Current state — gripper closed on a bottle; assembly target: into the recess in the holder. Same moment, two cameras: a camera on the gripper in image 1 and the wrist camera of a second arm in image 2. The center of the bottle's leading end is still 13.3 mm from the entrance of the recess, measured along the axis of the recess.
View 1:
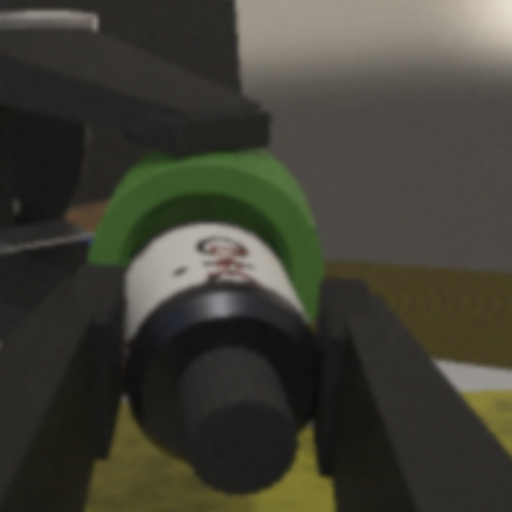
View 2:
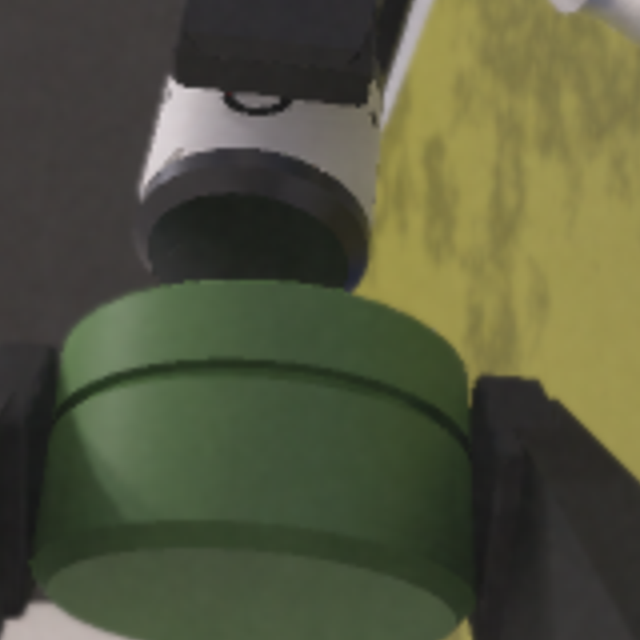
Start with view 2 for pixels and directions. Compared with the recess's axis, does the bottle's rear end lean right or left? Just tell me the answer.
right
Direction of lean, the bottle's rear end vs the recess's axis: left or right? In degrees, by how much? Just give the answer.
right, 4 degrees
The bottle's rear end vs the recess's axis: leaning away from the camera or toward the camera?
away
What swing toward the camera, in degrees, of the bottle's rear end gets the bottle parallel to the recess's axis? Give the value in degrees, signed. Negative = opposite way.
9
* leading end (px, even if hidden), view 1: (201, 291)
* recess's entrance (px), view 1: (204, 276)
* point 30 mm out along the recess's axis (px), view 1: (197, 349)
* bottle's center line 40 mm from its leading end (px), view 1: (241, 441)
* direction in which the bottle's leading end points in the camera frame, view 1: [-0.06, -0.33, 0.94]
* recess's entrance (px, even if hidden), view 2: (262, 376)
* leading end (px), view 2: (246, 261)
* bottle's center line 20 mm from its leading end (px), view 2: (269, 131)
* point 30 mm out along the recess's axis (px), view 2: (276, 138)
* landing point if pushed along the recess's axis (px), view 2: (238, 373)
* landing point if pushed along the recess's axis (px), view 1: (204, 263)
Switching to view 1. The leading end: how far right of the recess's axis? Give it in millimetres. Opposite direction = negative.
-0.3
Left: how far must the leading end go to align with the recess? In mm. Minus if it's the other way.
-0.3
